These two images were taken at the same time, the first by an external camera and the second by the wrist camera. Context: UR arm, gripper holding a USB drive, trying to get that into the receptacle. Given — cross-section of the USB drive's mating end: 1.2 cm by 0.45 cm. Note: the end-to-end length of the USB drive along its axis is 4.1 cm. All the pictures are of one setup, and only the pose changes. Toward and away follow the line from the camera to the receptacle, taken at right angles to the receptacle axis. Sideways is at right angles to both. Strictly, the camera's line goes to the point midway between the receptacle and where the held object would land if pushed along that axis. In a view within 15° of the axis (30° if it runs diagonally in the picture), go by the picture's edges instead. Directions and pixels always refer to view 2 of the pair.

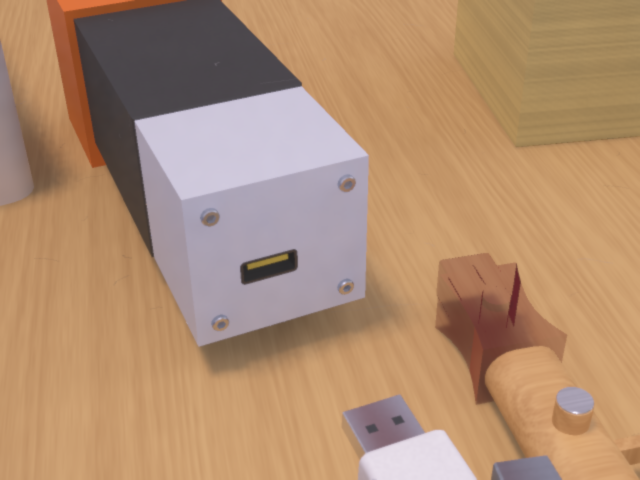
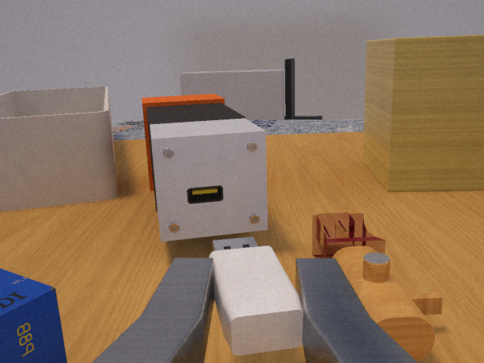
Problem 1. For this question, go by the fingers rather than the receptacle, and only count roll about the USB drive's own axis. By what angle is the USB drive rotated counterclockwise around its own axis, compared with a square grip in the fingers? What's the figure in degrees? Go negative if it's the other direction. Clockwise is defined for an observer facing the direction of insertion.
+0.1
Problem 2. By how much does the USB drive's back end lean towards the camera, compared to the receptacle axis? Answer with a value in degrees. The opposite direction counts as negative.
-2.5
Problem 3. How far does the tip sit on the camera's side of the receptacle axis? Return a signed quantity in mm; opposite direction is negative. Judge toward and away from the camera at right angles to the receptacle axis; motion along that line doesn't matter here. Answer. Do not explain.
-2.1
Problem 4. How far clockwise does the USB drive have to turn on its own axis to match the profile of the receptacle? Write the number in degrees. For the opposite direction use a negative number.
-0.8
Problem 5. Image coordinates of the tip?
[233, 245]
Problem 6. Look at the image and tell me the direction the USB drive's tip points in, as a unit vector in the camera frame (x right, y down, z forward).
[-0.19, -0.31, 0.93]
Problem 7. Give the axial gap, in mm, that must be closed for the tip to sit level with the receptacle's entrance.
47.0 mm

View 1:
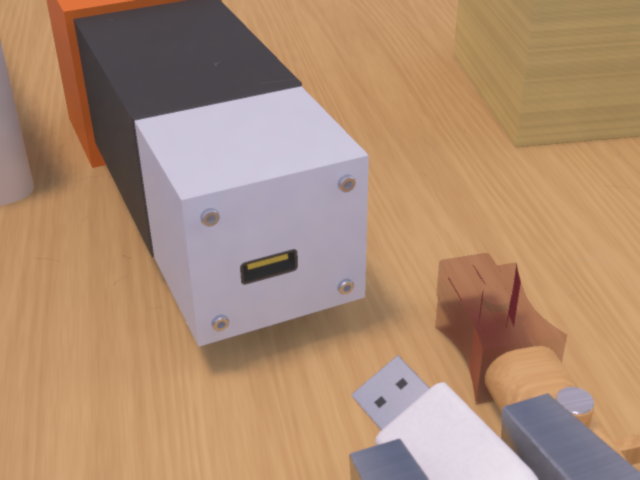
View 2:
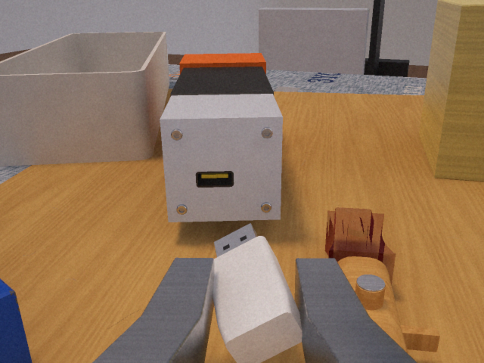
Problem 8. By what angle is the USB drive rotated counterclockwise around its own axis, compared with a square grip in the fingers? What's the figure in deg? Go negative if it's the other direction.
+25.6
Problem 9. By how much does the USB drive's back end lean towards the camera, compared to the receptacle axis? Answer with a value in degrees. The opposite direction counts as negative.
-1.6
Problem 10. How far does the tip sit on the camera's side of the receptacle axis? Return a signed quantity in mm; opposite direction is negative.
-1.4
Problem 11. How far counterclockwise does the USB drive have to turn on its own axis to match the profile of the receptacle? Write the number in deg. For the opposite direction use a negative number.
-25.8
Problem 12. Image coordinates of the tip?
[235, 238]
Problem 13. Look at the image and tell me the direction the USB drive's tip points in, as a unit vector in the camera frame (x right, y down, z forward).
[-0.17, -0.41, 0.90]
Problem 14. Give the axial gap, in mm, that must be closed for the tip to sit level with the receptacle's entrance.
40.3 mm

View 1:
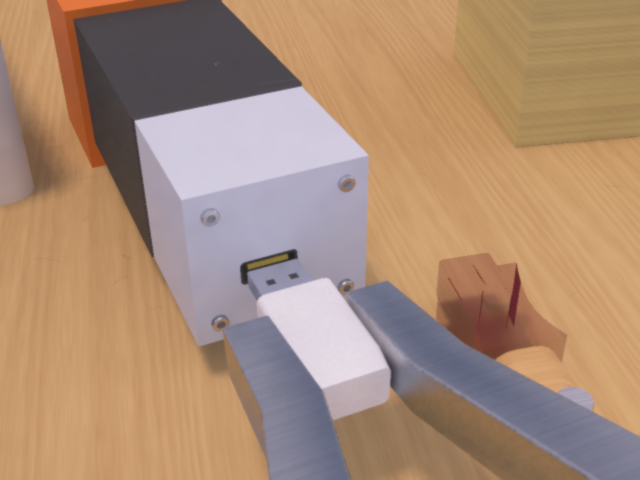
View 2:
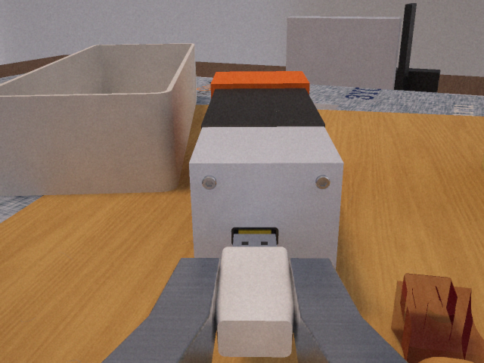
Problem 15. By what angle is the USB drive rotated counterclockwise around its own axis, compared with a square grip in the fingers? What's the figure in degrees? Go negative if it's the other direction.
0.0
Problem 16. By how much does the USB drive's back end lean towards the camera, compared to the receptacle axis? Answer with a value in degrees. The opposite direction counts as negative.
-0.1
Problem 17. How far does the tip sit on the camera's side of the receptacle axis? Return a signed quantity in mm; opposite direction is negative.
+0.1
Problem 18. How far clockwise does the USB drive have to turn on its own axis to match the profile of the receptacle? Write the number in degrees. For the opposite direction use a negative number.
0.0
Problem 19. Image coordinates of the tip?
[254, 240]
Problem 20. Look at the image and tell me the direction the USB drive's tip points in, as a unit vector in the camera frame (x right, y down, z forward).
[0.02, -0.38, 0.93]
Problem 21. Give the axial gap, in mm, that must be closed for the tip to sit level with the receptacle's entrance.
2.4 mm
